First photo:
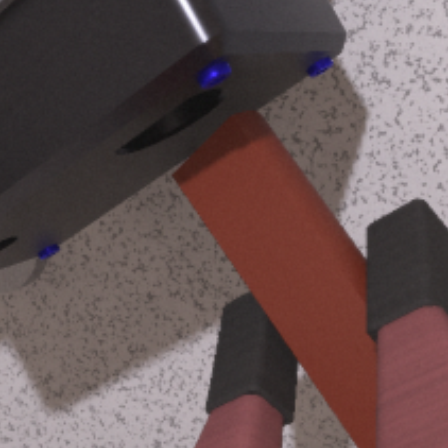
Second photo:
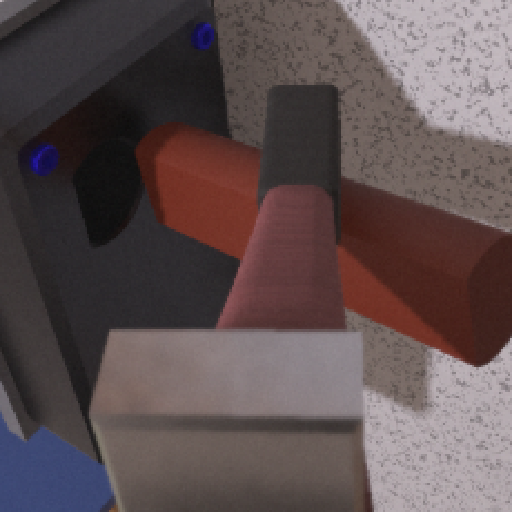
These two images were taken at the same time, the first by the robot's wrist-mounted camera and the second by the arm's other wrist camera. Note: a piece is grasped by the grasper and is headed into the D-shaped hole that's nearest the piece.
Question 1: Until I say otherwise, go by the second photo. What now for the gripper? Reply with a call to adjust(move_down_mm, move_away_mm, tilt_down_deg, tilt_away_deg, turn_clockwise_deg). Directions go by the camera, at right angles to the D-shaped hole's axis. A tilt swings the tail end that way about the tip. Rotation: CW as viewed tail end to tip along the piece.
adjust(6.4, -5.3, 0, 12, -1)
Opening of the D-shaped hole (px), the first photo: [171, 122]
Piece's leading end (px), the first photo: [217, 146]
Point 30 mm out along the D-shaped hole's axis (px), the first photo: [283, 320]
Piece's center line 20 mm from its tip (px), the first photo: [298, 261]
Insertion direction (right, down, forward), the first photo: [-0.49, -0.87, 0.01]
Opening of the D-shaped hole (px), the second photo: [107, 193]
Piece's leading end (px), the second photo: [167, 172]
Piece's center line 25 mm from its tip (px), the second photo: [291, 221]
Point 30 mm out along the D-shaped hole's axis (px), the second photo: [277, 270]
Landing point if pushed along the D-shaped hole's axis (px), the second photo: [144, 162]
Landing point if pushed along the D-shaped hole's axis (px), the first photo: [201, 117]
